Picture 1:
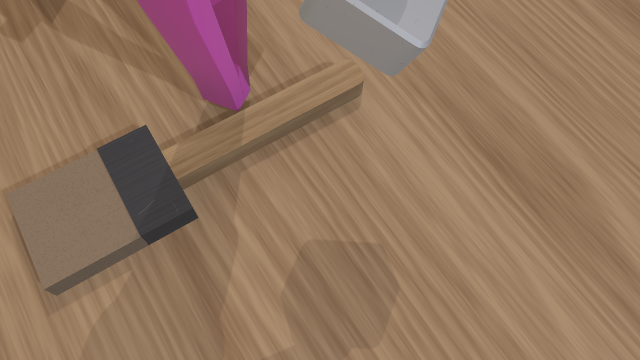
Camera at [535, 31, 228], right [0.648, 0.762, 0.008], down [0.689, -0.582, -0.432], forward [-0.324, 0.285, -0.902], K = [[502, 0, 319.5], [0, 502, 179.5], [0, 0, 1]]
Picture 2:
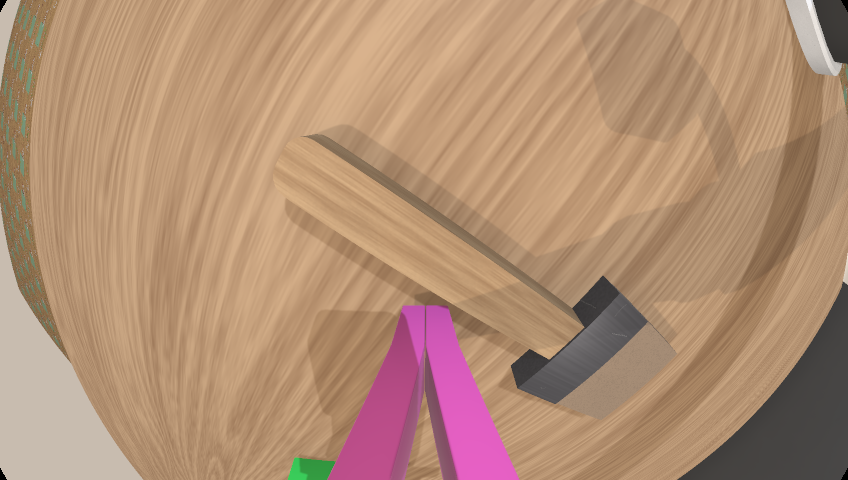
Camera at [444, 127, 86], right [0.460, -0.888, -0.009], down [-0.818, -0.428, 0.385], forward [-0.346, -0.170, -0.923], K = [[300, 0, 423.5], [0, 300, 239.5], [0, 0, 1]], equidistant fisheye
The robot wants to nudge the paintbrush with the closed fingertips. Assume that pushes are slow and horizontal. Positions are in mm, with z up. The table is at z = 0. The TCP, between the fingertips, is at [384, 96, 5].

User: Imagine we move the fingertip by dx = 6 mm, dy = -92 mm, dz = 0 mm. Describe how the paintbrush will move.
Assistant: It slides, and turns counterclockwise by about 25° (seen from above).

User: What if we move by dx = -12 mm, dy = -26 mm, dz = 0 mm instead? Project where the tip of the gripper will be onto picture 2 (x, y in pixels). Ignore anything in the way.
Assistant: [470, 372]

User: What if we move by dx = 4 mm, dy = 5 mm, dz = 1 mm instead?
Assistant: [415, 318]
